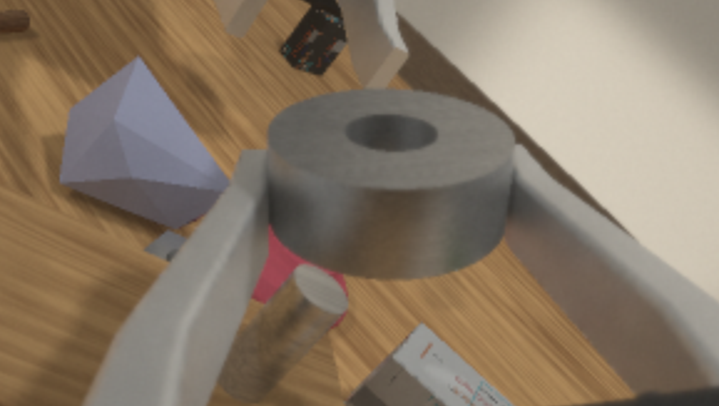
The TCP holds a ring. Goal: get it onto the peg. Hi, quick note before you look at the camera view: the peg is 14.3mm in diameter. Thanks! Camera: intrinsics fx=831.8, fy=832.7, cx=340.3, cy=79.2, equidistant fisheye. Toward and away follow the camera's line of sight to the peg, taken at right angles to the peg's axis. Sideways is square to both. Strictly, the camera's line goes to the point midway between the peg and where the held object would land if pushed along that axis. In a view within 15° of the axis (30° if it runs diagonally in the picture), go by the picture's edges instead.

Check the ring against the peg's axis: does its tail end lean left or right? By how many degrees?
33° left
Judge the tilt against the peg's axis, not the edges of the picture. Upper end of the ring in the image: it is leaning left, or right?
left
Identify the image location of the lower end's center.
[387, 215]
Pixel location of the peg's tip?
[321, 288]
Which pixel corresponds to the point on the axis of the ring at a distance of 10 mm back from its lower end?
[389, 172]
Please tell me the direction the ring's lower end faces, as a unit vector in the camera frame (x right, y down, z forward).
[-0.02, 0.94, 0.34]
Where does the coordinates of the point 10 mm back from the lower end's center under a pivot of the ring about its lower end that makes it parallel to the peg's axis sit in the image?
[417, 180]
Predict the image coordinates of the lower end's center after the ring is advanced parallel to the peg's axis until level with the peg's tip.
[323, 289]
